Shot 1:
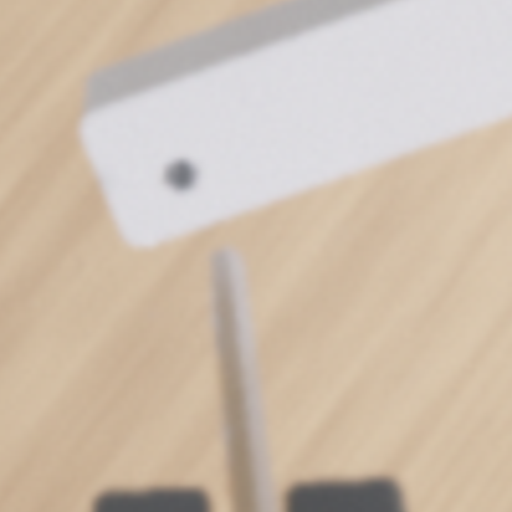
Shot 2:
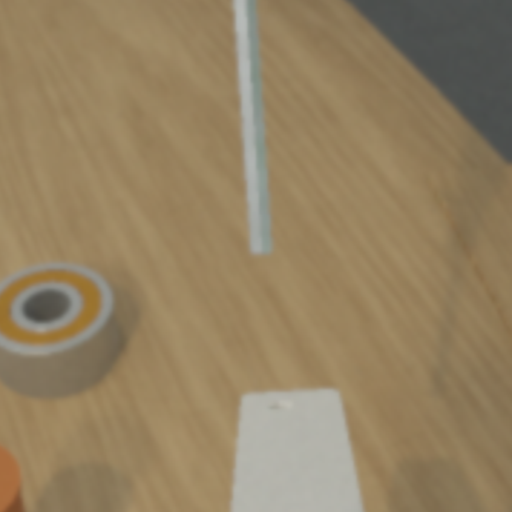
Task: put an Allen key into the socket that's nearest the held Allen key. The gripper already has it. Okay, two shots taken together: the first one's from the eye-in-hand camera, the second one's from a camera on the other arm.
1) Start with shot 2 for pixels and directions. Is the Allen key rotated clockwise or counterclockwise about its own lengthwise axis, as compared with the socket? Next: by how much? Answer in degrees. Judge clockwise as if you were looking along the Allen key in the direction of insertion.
Unclear from this view: probably between 13.0 degrees clockwise and 23.0 degrees counterclockwise. I'd look again from closer, or from another side.
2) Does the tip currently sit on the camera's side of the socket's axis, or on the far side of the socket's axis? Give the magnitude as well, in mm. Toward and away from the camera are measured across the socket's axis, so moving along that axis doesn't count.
camera's side, 3.7 mm
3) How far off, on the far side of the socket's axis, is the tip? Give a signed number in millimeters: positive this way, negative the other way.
-3.7
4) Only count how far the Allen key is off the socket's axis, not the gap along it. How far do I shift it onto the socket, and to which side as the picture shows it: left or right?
1.3 mm to the right
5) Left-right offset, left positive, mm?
1.3 mm
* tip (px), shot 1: (225,262)
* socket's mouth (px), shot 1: (178,176)
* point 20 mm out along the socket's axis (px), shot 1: (183,243)
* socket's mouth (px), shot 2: (279,405)
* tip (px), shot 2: (261,253)
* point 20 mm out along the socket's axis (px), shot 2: (271,284)
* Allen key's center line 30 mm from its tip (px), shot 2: (248,58)
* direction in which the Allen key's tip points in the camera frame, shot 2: [0.06, 0.93, 0.36]
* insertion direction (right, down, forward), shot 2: [0.06, 0.93, 0.36]
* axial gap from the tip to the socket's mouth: 25.6 mm
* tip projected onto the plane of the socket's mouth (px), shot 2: (271,412)
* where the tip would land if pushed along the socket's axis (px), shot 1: (215,174)
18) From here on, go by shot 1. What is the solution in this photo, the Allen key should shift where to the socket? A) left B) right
A
